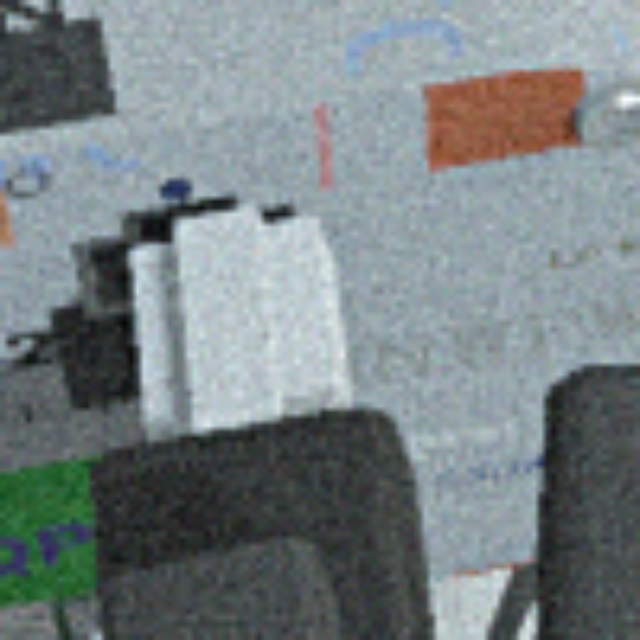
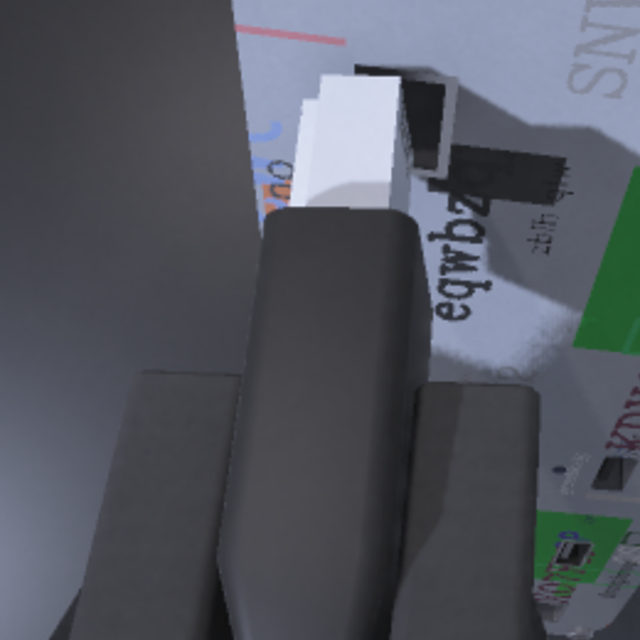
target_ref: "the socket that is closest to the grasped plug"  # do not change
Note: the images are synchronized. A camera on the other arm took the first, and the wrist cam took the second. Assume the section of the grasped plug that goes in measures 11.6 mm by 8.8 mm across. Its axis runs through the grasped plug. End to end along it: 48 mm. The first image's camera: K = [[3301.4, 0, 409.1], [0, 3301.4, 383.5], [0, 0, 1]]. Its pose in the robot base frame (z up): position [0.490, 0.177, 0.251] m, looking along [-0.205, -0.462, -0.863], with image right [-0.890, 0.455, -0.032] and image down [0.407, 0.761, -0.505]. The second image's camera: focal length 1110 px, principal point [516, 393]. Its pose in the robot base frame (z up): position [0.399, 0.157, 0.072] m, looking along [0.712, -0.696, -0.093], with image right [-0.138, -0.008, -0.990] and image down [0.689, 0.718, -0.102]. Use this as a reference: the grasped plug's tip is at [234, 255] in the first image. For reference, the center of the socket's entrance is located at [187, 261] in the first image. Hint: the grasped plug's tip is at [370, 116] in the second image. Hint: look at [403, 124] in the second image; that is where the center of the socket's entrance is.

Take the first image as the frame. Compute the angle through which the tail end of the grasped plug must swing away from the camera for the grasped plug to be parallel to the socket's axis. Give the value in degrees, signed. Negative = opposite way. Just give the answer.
-2
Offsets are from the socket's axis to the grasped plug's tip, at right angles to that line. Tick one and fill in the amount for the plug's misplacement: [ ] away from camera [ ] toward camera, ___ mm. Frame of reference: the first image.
Toward camera, 2.9 mm
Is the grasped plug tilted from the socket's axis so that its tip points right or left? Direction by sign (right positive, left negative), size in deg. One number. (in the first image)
5
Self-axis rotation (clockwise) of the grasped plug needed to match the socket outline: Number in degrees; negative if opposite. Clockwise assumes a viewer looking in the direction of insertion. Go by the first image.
8
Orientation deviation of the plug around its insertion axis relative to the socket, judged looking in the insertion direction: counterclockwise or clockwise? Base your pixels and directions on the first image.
counterclockwise
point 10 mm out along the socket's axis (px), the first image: [212, 395]
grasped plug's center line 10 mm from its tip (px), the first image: [247, 395]
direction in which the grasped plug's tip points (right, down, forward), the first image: [-0.11, -0.87, 0.48]
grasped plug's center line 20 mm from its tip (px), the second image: [350, 317]
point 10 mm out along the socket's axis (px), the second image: [393, 212]
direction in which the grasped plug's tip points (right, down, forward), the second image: [0.03, -0.92, 0.40]
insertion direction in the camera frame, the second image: [0.05, -0.88, 0.47]
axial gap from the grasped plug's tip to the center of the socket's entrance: 0.0020 m
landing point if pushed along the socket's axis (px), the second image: [372, 99]
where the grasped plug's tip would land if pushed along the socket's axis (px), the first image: [228, 228]
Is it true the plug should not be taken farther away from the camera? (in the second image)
No
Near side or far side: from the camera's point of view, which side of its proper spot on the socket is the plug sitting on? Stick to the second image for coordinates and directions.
Near side
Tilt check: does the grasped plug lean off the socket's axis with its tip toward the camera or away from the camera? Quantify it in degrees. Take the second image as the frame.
4° toward
